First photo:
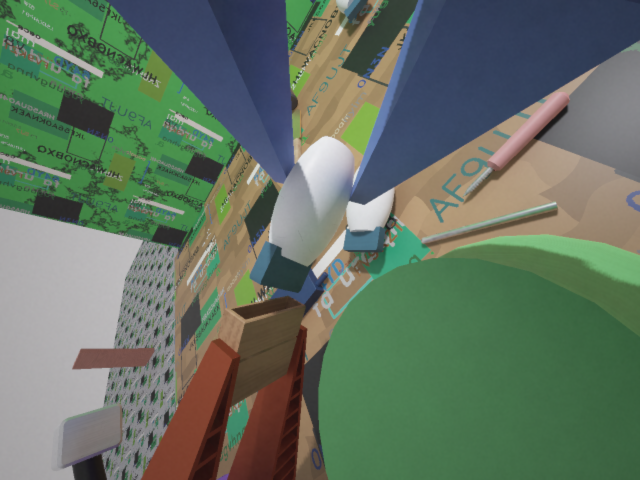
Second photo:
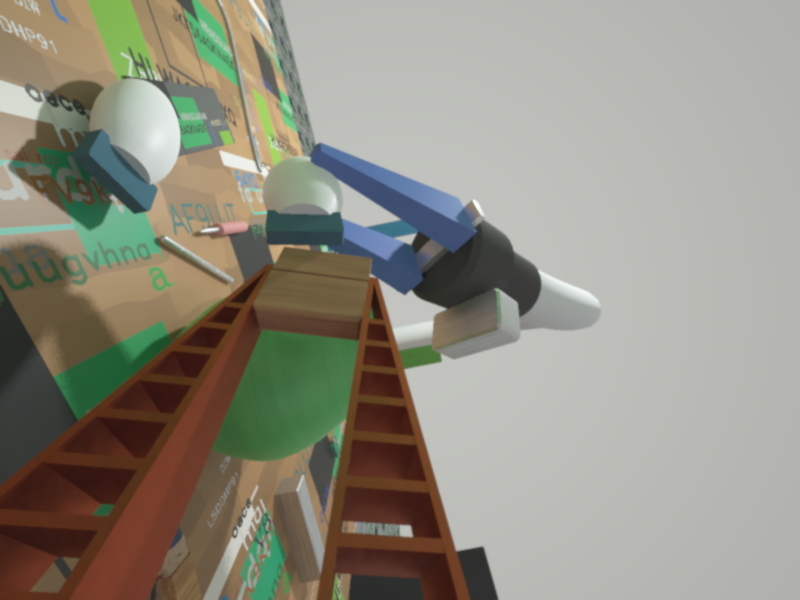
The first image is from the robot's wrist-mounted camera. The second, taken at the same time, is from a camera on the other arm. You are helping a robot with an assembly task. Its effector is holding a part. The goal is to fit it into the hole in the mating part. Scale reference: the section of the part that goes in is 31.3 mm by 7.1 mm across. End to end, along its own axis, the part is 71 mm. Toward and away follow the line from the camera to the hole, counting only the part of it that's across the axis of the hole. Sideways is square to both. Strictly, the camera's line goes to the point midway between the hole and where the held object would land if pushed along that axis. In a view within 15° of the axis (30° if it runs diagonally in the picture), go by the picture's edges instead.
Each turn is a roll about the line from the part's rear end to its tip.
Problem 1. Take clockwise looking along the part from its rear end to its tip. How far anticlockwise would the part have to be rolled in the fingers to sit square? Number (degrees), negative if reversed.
29
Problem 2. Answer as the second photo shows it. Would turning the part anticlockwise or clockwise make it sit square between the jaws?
Clockwise
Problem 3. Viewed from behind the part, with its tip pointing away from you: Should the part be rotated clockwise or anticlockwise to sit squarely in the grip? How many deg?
29° anticlockwise
